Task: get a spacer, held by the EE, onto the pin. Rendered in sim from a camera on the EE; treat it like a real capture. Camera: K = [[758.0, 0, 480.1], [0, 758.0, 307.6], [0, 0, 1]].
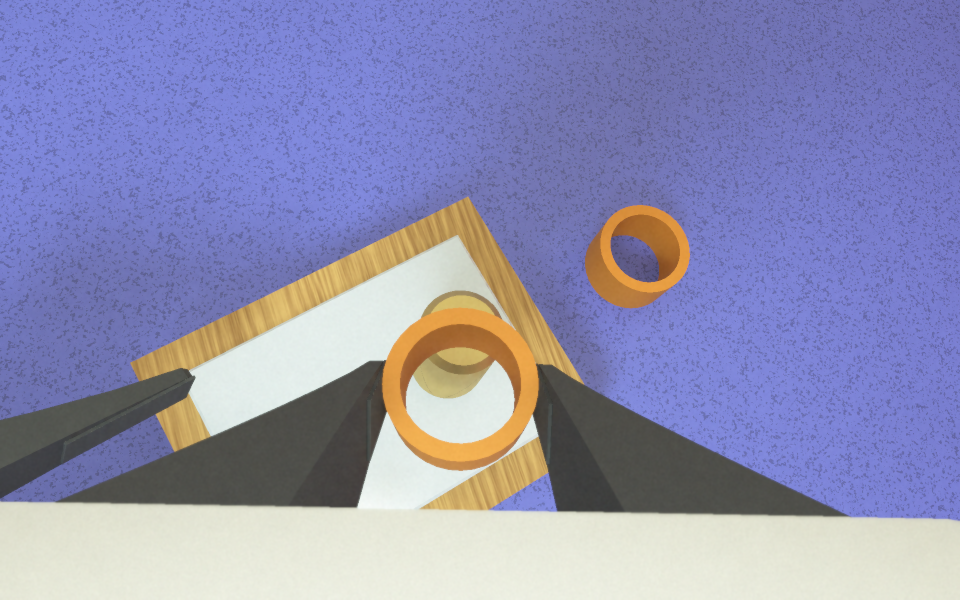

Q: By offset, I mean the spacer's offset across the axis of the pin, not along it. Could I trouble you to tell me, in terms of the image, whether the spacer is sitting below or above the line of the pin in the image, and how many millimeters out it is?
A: Below, 19.7 mm
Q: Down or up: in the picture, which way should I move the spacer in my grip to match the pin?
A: up
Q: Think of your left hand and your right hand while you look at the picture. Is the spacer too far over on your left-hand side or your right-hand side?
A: It's too far over on the left-hand side.
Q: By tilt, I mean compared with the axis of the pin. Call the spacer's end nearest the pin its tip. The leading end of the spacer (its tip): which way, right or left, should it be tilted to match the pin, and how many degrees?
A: Left, 6.5°
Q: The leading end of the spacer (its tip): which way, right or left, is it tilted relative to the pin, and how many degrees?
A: Right, 6.5°
